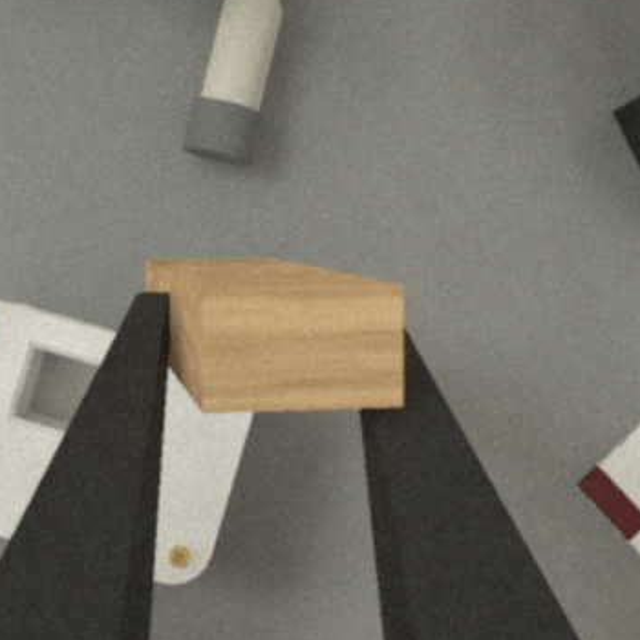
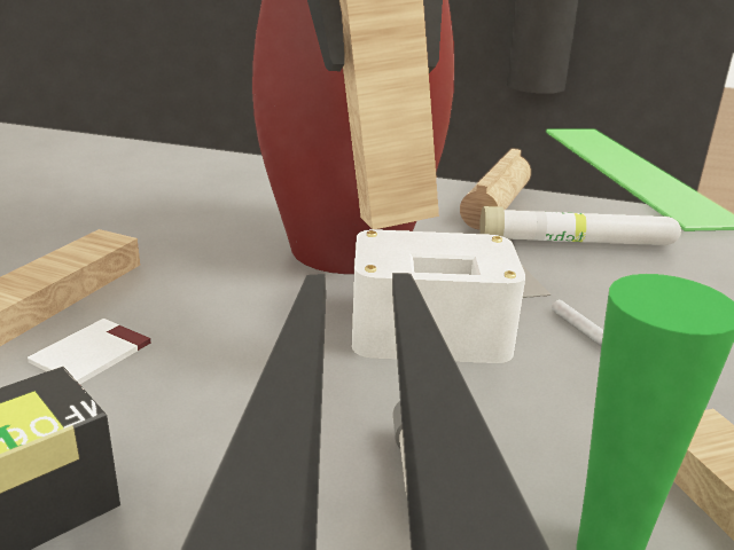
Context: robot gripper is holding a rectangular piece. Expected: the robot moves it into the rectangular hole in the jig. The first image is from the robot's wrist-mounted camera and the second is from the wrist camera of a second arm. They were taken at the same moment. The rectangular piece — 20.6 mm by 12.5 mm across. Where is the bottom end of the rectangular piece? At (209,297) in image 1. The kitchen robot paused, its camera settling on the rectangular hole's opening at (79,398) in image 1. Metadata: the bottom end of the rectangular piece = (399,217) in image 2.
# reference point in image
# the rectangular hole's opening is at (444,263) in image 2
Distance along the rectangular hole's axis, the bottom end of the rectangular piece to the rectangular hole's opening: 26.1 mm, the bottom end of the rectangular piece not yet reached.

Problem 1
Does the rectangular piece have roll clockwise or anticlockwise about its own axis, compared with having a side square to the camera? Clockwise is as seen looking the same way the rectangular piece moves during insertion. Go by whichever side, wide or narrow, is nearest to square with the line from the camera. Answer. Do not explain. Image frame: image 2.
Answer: anticlockwise
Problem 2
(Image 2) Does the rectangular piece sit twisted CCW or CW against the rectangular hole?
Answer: It sits twisted 17.4° CCW.
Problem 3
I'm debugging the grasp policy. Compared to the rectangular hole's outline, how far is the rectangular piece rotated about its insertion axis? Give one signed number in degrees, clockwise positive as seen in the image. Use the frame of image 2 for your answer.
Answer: -17.4°
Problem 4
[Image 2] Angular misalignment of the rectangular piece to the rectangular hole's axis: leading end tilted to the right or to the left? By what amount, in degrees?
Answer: right, 8.9°
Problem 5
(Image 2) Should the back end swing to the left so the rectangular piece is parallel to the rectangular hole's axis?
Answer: no
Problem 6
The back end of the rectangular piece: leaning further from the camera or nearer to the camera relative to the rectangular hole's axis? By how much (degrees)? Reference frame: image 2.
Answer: further, 2.3°
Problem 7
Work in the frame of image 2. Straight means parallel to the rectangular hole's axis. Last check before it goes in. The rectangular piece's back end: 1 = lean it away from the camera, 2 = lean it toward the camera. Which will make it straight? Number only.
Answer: 2
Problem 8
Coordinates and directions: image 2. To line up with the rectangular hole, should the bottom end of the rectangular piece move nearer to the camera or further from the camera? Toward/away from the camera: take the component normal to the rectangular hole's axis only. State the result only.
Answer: further
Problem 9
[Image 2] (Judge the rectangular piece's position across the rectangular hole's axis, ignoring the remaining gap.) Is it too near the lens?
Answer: Yes
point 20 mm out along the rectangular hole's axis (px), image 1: (66,405)
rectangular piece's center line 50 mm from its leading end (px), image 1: (259,324)
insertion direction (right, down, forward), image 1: [-0.04, 0.03, 1.00]
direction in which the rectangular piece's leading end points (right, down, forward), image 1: [-0.17, -0.06, 0.98]
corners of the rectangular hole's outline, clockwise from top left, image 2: (412,254), (473,257), (477,273), (414,271)
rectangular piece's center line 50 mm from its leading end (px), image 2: (382,43)
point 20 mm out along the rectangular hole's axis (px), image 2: (449,209)
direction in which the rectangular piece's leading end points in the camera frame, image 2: [0.11, 0.91, 0.39]
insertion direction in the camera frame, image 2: [-0.04, 0.89, 0.45]
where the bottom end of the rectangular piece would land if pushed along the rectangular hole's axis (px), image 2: (394,293)
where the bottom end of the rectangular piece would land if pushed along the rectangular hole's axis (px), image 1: (211,302)
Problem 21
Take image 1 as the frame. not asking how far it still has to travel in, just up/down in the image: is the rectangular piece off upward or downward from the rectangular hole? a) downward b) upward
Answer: b
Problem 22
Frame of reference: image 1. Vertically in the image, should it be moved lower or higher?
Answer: Lower
